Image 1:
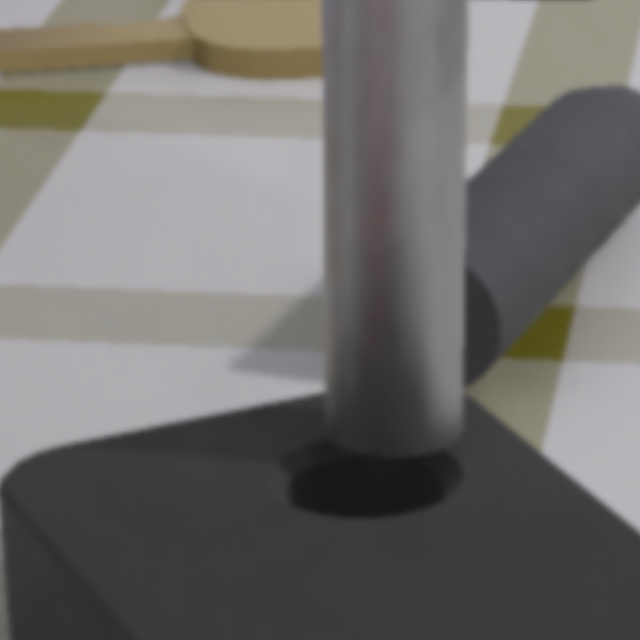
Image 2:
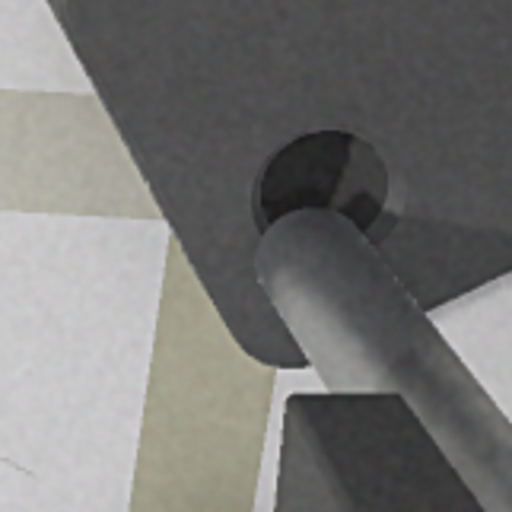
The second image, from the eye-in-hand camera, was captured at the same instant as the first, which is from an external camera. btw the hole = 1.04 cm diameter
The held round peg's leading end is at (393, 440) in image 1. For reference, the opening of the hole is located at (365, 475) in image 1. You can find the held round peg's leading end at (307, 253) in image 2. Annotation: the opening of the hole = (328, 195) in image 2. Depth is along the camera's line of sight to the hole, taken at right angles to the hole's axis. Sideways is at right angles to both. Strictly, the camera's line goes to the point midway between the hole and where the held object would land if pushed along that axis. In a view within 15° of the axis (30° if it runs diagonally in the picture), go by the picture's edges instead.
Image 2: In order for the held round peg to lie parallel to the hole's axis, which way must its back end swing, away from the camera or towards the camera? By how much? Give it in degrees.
away, 1 degree
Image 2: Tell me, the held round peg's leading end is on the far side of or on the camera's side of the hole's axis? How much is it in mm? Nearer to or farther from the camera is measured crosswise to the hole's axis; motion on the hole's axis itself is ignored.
far side, 3.0 mm
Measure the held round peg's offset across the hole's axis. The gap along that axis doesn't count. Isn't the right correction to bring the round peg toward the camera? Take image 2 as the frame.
Yes
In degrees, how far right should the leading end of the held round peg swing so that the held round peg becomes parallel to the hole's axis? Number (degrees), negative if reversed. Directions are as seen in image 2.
-1
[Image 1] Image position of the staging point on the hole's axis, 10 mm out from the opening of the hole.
(362, 330)
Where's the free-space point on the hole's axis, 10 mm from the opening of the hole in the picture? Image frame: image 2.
(376, 254)
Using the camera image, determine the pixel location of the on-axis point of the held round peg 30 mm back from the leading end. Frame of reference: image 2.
(457, 466)
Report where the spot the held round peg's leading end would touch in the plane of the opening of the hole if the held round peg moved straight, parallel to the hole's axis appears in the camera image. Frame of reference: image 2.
(306, 252)
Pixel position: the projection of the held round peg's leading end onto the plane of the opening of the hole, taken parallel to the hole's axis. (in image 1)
(393, 443)
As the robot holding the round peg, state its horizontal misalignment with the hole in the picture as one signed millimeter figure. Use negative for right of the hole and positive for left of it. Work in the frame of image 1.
-1.8 mm
